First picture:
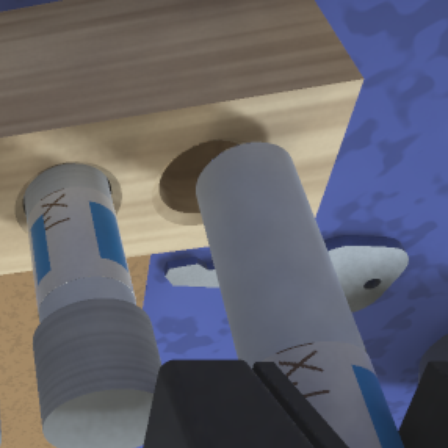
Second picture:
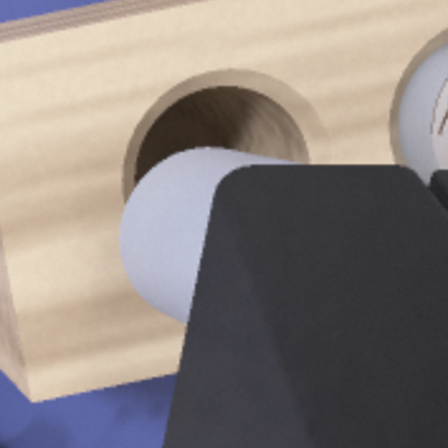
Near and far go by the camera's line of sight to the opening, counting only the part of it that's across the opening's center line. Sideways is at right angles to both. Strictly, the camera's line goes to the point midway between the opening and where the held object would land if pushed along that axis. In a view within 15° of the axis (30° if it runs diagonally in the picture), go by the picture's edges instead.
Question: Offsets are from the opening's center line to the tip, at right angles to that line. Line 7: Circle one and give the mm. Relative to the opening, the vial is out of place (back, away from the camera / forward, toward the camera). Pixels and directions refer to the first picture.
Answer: Forward, toward the camera, 1.7 mm

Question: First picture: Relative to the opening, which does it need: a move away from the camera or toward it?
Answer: away

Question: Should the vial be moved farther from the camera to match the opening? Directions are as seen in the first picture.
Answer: Yes

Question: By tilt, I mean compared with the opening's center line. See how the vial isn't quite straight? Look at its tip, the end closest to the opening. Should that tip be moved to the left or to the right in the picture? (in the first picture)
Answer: Left

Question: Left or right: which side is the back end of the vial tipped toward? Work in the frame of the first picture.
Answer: Left

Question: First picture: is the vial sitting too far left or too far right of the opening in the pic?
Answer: too far right

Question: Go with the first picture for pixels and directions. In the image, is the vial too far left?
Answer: No
